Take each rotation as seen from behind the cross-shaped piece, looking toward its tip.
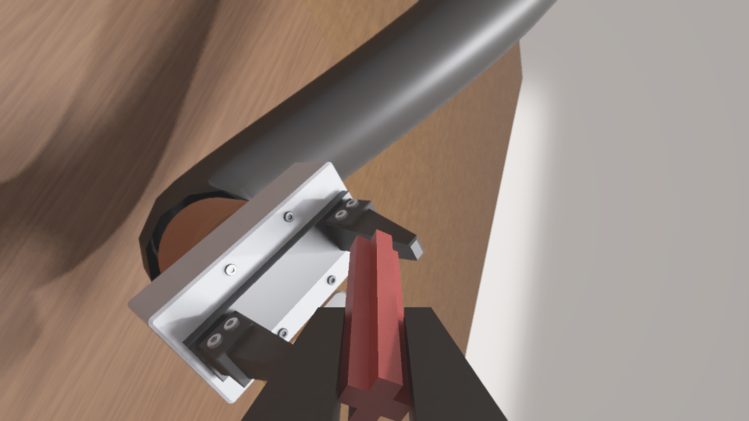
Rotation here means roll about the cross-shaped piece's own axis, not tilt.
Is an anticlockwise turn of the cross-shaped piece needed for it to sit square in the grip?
yes
